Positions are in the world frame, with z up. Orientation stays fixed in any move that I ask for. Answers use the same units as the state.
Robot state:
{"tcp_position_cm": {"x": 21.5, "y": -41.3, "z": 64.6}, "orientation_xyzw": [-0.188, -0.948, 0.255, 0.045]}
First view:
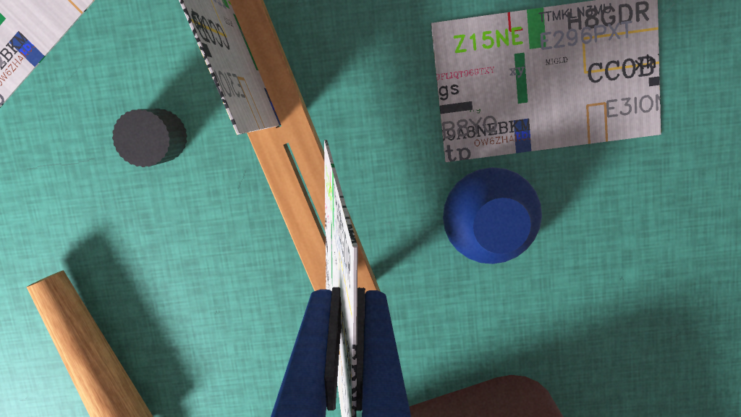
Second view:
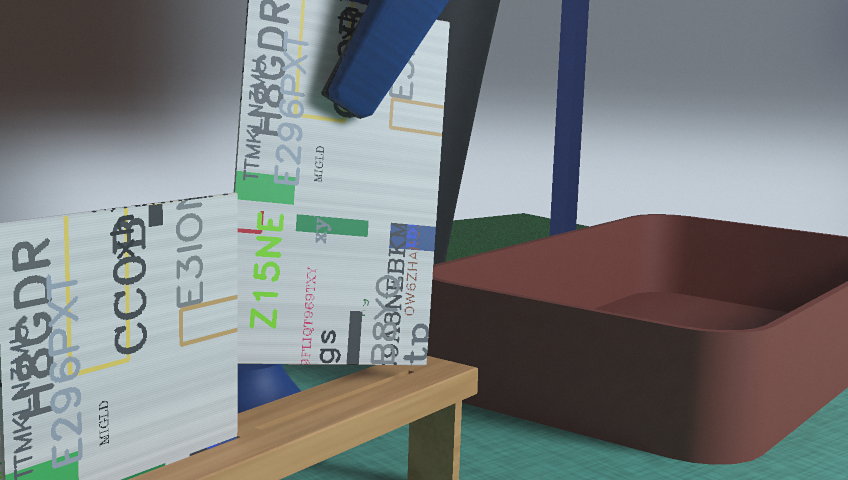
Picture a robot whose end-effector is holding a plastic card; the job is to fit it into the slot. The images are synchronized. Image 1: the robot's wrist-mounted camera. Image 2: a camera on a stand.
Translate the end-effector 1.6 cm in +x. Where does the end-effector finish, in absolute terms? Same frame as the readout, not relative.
{"x": 23.1, "y": -41.3, "z": 64.6}
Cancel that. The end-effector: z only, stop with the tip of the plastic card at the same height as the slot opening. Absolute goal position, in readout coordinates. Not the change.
{"x": 21.5, "y": -41.3, "z": 63.9}
